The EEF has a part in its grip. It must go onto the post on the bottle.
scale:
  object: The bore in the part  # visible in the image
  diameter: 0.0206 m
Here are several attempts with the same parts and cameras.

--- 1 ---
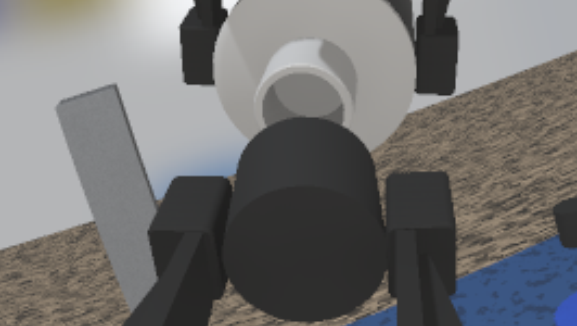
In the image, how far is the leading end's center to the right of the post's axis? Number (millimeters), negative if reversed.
3.6
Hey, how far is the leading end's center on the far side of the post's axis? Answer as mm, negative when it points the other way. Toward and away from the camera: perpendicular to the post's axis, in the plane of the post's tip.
-1.1
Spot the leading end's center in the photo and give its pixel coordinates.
(306, 180)
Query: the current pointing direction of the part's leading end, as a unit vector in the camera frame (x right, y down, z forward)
[-0.09, -0.27, 0.96]

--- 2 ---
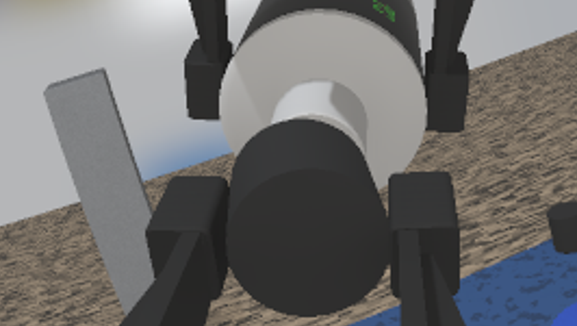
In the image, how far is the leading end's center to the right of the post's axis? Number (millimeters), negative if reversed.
-1.5
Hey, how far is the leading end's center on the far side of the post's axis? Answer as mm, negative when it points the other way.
-7.2
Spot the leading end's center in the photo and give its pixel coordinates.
(300, 184)
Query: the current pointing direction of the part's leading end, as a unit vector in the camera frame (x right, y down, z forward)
[-0.16, -0.15, 0.98]

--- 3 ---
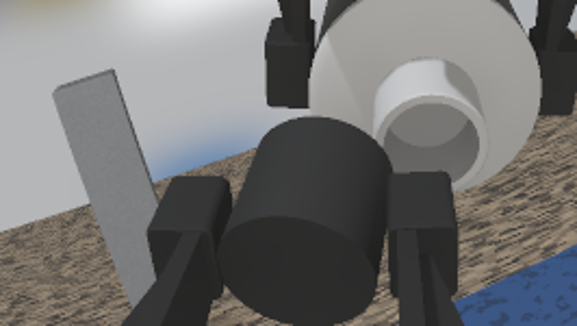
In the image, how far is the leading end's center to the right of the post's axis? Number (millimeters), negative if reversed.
-17.9
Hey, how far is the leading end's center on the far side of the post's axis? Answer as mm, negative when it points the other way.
1.2
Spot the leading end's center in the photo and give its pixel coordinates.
(323, 172)
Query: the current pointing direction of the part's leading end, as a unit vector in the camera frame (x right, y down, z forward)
[0.11, -0.46, 0.88]

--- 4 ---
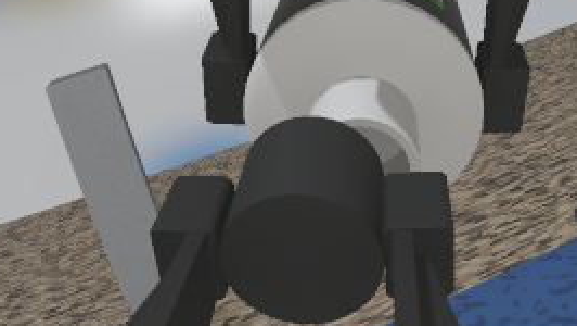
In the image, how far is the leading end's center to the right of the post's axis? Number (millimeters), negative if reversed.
-7.5
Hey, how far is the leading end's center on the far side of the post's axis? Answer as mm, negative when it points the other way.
1.2
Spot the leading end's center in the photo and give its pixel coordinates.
(313, 177)
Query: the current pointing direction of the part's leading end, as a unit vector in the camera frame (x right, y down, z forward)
[-0.01, -0.33, 0.95]

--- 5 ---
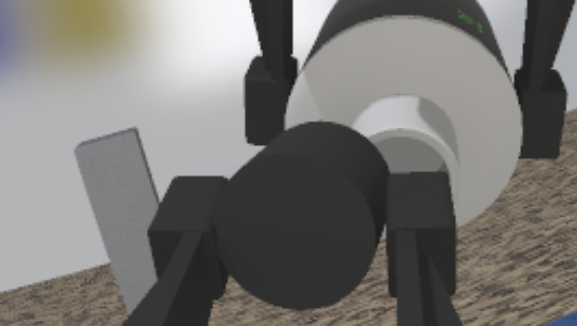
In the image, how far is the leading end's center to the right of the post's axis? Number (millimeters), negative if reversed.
-12.5
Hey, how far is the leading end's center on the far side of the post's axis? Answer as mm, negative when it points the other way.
2.4
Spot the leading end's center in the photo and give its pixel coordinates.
(323, 189)
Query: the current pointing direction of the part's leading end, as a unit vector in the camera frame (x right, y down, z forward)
[0.11, -0.05, 0.99]

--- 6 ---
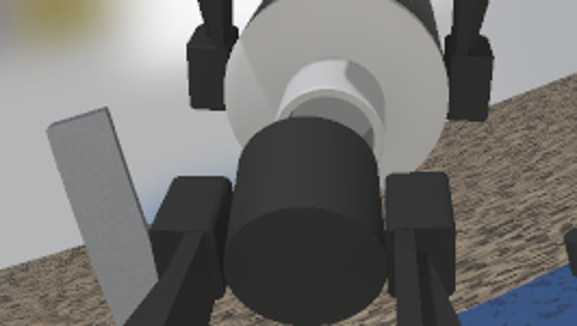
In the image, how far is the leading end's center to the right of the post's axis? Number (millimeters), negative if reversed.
-2.2
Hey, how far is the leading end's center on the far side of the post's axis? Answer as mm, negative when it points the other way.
1.5
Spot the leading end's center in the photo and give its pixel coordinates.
(307, 174)
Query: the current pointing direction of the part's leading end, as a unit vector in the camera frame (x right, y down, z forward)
[-0.07, -0.40, 0.91]

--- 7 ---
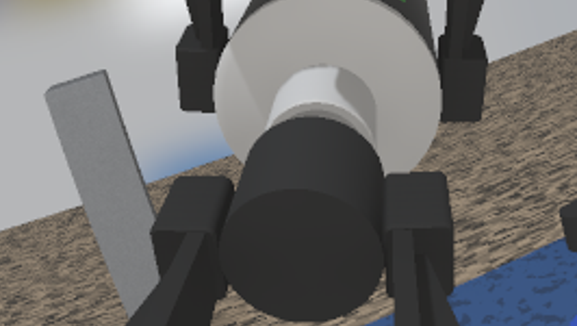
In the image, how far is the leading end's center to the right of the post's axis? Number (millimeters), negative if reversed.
0.0
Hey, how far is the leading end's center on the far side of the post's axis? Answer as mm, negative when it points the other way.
0.0
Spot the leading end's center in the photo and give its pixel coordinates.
(313, 179)
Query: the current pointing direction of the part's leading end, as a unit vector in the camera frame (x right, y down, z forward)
[0.00, -0.29, 0.96]

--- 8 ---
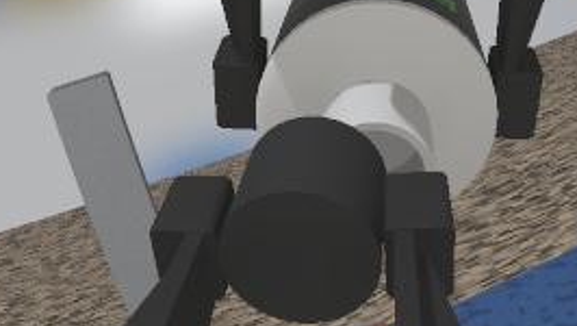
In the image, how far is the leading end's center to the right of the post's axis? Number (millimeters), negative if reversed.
-9.4
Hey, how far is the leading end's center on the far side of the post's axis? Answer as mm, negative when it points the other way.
1.3
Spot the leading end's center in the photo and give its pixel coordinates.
(316, 178)
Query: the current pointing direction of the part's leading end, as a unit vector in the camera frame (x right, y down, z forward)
[0.03, -0.31, 0.95]
